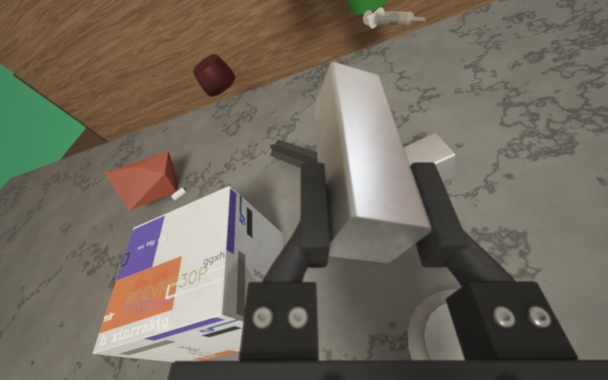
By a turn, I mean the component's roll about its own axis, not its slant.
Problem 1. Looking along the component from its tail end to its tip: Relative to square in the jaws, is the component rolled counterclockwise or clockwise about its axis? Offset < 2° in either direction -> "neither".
clockwise
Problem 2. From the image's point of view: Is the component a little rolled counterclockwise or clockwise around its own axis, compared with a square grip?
clockwise
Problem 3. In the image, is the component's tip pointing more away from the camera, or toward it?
away
